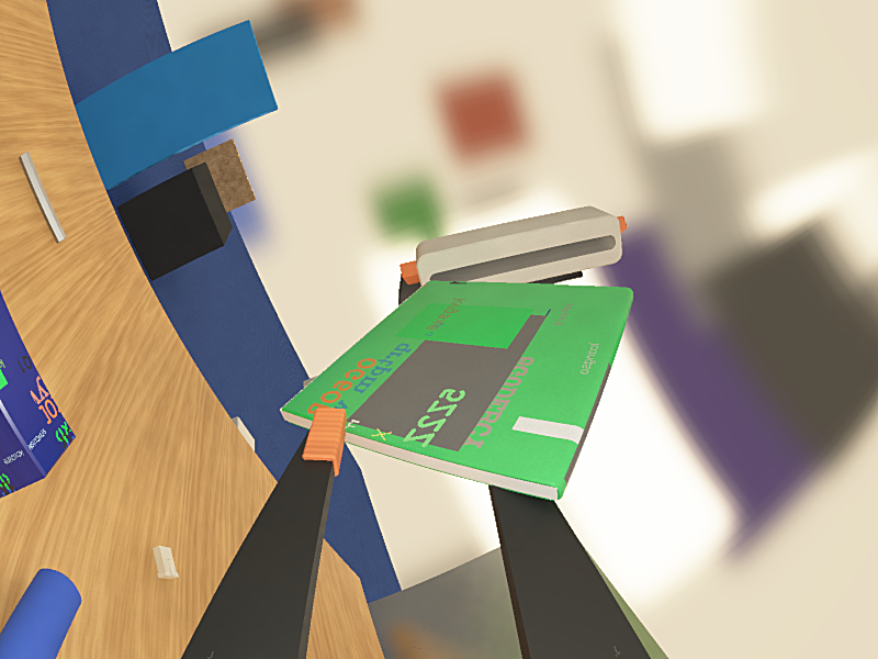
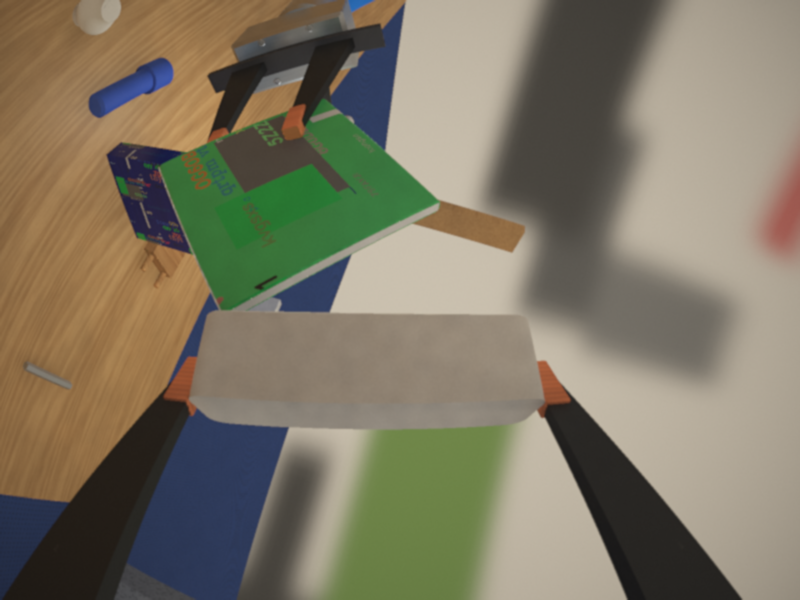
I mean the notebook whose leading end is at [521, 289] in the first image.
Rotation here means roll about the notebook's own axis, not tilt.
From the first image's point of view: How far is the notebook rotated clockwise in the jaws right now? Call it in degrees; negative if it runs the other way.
-18
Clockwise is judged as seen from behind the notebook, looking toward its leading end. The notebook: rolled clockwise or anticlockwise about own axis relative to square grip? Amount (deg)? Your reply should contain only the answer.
Anticlockwise, 18 degrees
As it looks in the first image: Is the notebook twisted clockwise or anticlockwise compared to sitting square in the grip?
Anticlockwise
